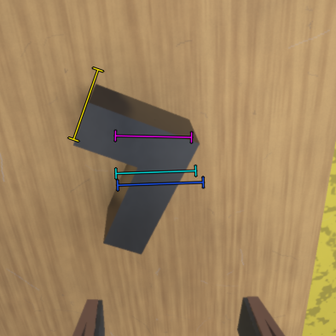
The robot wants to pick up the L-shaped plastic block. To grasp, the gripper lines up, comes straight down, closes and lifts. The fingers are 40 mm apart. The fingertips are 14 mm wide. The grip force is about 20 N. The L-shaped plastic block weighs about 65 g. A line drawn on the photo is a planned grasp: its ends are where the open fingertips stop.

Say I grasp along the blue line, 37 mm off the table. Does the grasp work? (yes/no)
no
